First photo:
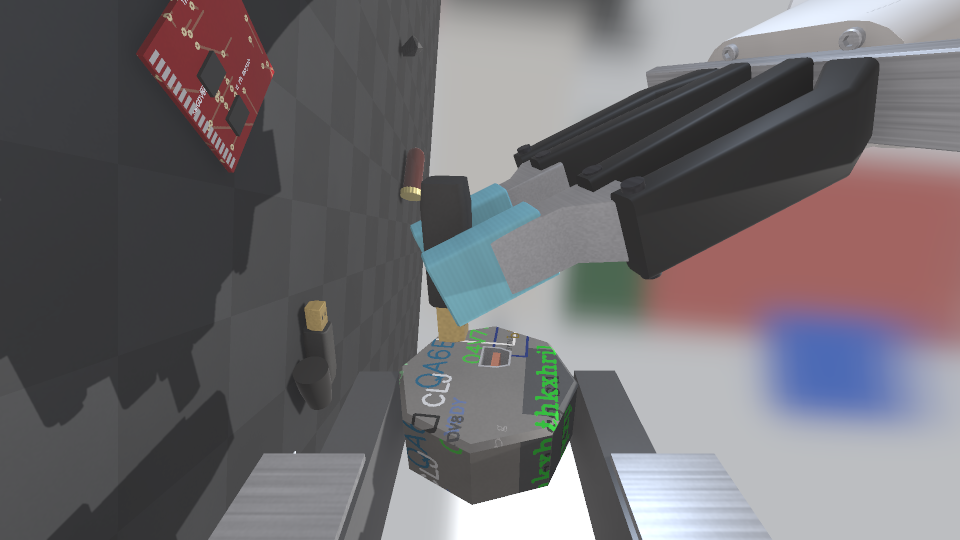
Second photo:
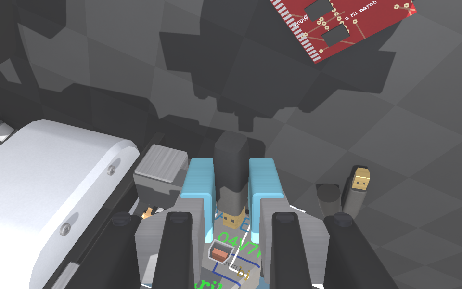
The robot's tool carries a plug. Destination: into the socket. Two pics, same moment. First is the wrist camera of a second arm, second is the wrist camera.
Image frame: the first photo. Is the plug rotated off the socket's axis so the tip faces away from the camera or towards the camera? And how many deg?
1 degree away
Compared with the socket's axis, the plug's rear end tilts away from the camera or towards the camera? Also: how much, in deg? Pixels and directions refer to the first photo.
1 degree towards
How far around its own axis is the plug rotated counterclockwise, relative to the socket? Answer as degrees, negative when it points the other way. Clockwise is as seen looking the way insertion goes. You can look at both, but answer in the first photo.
-1
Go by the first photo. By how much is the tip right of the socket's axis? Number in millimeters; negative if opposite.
-12
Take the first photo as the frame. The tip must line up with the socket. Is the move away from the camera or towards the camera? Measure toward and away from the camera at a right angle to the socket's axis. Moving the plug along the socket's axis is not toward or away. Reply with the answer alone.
Towards
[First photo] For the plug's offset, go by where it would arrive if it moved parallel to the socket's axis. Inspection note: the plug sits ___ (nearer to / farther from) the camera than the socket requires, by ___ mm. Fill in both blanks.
Farther from, 3 mm
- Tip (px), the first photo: (454, 334)
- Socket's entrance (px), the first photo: (495, 357)
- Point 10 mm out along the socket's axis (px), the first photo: (495, 328)
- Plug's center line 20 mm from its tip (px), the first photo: (450, 273)
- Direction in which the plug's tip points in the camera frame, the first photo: [0.02, 0.90, 0.43]
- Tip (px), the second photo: (232, 220)
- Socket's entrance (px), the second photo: (219, 251)
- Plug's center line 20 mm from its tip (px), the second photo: (232, 190)
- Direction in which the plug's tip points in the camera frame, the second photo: [0.02, 0.75, 0.66]
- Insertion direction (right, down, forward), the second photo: [0.00, 0.74, 0.67]
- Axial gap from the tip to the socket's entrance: 7 mm
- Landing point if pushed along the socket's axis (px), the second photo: (232, 229)
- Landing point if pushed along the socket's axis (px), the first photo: (455, 352)
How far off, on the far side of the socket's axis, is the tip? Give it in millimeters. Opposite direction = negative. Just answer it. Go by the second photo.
+11
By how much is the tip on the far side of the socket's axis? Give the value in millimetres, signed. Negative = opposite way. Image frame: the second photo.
+11
